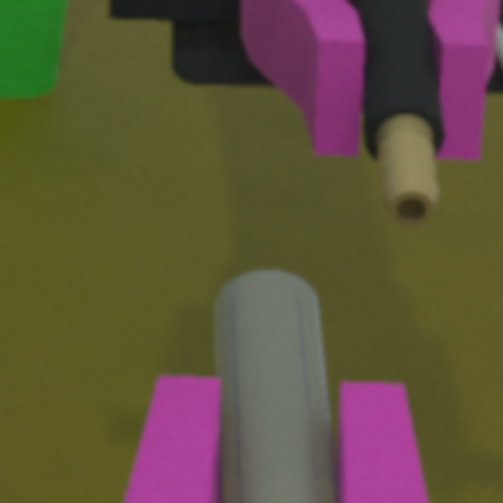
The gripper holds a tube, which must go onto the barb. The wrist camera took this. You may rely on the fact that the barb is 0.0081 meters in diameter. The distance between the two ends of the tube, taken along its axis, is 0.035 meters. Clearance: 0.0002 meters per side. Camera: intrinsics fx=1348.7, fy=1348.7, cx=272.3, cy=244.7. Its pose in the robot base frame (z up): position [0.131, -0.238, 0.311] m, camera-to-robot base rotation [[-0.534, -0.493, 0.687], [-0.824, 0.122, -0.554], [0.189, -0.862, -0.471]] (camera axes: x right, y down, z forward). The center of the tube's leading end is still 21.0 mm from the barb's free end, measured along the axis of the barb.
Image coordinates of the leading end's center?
x=266, y=305
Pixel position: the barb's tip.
x=411, y=210
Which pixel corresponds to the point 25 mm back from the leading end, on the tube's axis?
x=276, y=466
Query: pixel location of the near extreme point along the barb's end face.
x=411, y=191
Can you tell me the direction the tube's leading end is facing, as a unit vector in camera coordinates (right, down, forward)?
[-0.05, -0.67, 0.74]
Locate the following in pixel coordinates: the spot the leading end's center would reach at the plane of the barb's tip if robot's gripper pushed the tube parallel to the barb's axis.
x=270, y=205
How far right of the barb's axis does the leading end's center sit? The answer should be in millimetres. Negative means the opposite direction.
-18.9
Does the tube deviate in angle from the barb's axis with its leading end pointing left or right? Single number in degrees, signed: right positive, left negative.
-4
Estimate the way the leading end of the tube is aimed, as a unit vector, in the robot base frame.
[0.87, -0.45, 0.22]
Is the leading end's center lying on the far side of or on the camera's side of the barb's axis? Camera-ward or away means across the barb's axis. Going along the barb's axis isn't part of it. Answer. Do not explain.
camera's side
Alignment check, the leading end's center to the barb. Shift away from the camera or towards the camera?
away
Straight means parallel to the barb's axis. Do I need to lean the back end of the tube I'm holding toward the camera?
Yes.
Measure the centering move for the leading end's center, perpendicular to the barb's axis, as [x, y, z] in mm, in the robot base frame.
[-10.6, -15.5, 3.1]
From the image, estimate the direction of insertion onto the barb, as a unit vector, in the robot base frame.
[0.83, -0.53, 0.16]
